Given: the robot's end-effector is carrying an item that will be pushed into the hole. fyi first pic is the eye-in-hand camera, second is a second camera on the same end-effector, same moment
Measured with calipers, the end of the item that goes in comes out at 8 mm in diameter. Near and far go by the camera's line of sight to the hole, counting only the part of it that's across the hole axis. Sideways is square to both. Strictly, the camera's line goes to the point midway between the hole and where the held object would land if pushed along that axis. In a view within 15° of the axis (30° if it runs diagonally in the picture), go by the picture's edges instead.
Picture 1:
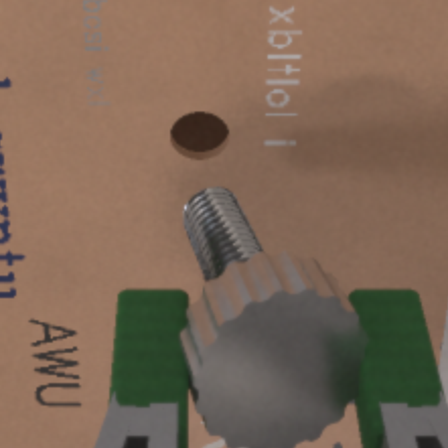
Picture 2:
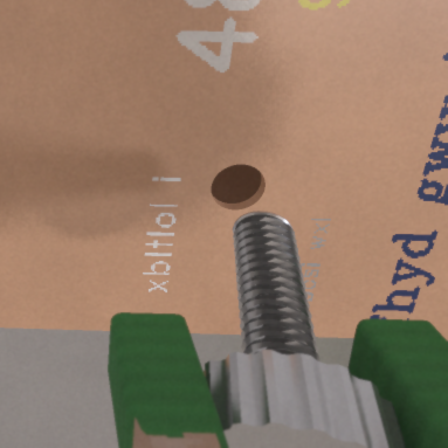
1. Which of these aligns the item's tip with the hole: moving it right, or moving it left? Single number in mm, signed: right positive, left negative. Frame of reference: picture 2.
0
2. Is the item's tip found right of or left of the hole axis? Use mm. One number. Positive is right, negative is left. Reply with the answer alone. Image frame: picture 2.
0
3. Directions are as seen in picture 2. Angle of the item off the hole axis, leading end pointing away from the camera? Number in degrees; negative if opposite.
-2
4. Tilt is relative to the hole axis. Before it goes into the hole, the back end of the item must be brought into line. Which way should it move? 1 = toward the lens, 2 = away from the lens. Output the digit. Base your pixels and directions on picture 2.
1
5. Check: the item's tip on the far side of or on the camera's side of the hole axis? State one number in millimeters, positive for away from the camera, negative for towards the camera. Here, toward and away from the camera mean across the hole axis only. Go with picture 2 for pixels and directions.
-2
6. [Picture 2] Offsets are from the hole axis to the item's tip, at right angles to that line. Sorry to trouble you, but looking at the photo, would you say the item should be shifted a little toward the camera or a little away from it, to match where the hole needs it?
away
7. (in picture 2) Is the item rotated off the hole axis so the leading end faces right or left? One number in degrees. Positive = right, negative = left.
18
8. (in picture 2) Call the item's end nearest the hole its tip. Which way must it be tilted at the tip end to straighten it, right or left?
left
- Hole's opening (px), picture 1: [199, 136]
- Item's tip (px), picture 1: [210, 211]
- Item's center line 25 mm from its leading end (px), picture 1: [270, 344]
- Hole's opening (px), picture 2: [238, 187]
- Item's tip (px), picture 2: [262, 229]
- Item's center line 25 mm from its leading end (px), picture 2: [290, 431]
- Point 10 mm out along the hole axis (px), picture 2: [262, 229]
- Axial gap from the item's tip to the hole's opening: 13 mm
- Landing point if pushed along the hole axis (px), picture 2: [231, 176]
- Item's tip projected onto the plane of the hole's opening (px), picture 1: [208, 146]
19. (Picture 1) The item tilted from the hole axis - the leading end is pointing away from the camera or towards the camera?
Away
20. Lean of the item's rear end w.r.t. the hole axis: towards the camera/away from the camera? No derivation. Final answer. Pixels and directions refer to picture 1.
Towards
